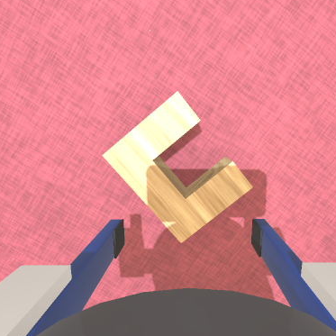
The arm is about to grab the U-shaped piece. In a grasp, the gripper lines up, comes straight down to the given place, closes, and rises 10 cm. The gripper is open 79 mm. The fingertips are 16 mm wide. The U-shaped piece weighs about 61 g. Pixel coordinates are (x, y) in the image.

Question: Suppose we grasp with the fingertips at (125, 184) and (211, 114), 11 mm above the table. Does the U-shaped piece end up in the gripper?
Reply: Yes.
